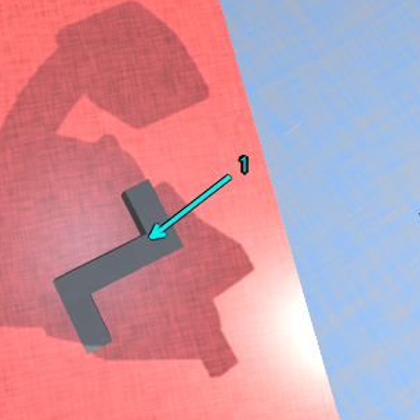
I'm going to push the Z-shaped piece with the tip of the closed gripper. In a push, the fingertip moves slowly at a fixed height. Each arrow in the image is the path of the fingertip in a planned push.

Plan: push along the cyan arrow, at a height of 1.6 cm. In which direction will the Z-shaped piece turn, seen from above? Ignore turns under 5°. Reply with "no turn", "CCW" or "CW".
no turn

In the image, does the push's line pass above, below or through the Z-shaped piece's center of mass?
Through it
